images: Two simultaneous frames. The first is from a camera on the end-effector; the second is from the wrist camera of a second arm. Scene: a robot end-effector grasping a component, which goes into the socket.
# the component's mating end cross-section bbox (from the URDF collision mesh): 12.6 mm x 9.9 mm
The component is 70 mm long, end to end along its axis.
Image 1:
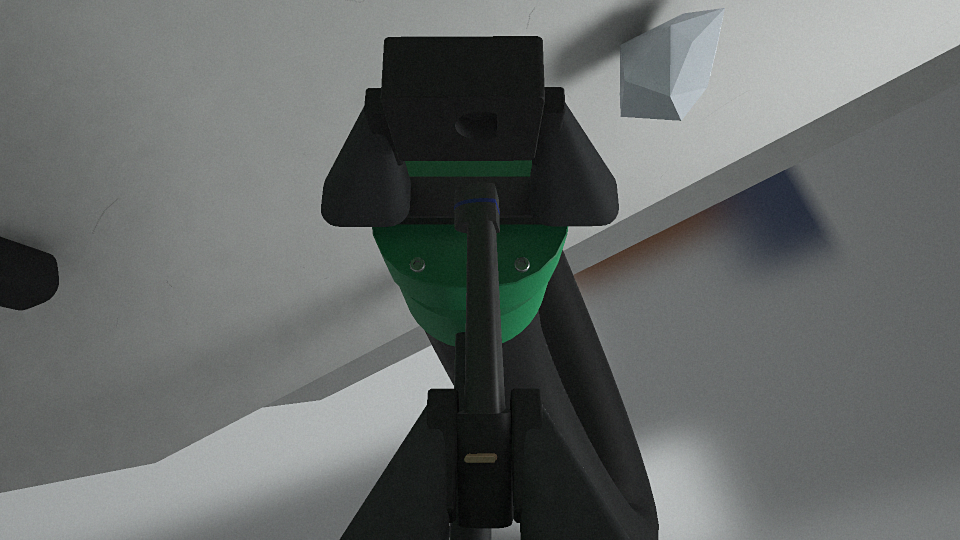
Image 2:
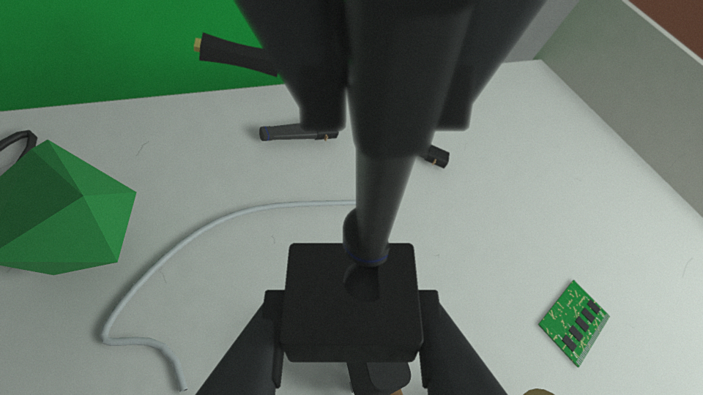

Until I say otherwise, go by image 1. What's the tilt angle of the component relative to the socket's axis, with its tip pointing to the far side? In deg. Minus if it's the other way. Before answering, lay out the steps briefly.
If it were straight, the component would be seen about 65° from end-on
It's seen about 72° from end-on
Its tail end leans 72 - 65 = 7° to the far side, so its tip points to the near side
Answer: -7

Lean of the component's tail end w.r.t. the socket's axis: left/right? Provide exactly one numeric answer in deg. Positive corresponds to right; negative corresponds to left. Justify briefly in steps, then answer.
Tip at (481, 191)
50 mm back along its center line: (485, 414)
If it were straight, that would be at (481, 415)
The difference has a component of 4.2 px right
At about 4.78 px/mm, that's 4.2 / 4.78 = 0.9 mm
Its tail end leans asin(0.9 / 50) = 1° that way, so its tip points left
Answer: 1

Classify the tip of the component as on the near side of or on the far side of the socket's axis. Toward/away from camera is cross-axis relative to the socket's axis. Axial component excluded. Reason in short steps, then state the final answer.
Image 1: tip at (481, 191), socket at (481, 126)
Image 2: tip at (368, 243), socket at (366, 280)
Let g be the gap along the axis, d the offset away from image 1's camera, and s the offset to the right in image 1
s ≈ 0.0 mm
In image 1 it looks 14.5 mm out along the axis: 0.86 g + 0.52 d = 14.5
In image 2 it looks 8.9 mm out along the axis: 0.42 g - 0.9 d + 0.07 s = 8.9
Solving: g = 17.8 mm, d = -1.6 mm
Answer: Near side

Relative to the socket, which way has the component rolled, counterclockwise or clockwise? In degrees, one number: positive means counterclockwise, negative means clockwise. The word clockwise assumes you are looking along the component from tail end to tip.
6
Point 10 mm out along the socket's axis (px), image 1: (481, 163)
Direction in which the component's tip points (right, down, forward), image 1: [-0.02, -0.98, 0.18]
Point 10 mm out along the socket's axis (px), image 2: (367, 263)
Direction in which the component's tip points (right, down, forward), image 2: [-0.02, 0.50, 0.87]
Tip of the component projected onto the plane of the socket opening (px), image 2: (366, 275)
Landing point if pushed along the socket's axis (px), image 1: (481, 122)
